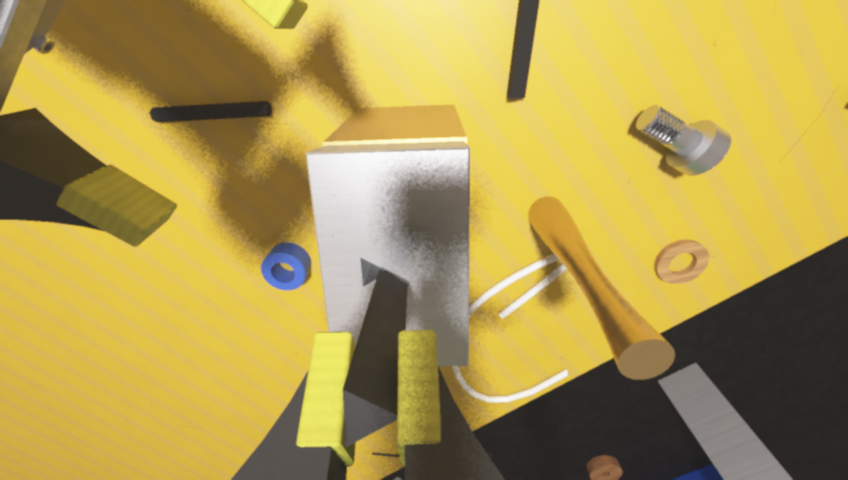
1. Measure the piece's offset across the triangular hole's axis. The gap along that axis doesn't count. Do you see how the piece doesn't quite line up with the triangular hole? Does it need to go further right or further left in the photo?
It needs to go further left.
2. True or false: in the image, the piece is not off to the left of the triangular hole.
True
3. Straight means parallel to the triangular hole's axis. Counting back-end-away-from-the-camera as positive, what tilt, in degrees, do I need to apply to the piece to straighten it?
7.1 degrees
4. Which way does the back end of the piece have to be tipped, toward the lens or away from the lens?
Away from the lens
